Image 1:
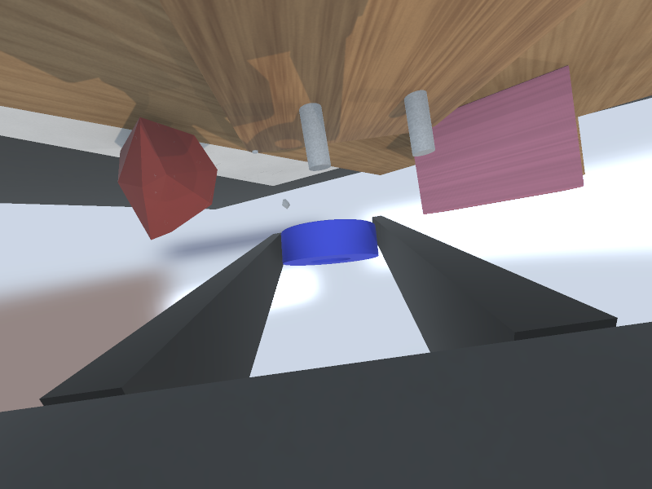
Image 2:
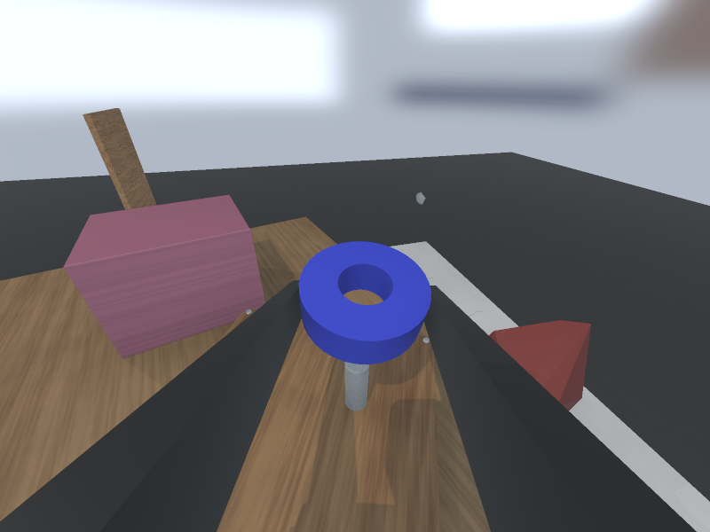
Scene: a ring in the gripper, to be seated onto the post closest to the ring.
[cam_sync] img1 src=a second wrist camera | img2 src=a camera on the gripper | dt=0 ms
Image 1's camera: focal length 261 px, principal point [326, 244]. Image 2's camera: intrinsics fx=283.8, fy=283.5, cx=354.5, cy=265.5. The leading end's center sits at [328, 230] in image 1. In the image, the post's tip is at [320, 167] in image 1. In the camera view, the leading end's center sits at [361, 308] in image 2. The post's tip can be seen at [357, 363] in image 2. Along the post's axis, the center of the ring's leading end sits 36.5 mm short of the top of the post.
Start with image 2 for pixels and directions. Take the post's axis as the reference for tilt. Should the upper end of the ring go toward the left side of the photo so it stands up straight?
Yes
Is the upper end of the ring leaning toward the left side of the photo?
No
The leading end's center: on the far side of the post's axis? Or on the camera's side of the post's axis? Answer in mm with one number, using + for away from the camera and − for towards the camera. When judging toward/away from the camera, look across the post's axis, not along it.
1.3
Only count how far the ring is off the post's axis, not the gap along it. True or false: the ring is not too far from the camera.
False
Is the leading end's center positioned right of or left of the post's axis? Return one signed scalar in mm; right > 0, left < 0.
1.6
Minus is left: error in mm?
1.6 mm
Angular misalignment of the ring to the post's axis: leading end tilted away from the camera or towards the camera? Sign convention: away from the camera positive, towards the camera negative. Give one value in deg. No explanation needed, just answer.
11
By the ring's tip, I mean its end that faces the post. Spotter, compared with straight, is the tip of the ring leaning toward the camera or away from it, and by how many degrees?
Away from the camera, 11°
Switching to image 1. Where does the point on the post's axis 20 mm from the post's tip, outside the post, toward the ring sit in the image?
[325, 202]
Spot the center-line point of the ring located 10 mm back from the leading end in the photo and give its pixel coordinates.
[329, 247]
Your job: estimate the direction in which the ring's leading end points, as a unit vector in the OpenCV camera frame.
[-0.08, -0.99, 0.15]
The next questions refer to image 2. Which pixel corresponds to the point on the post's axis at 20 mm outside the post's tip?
[357, 336]
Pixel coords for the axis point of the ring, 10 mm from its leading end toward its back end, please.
[363, 294]
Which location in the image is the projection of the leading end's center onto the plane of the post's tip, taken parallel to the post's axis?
[360, 361]
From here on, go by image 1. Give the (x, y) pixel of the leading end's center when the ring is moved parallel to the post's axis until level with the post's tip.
[317, 168]
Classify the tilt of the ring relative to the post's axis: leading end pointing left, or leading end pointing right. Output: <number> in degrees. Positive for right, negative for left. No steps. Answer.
4
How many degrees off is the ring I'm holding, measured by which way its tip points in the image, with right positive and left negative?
4°
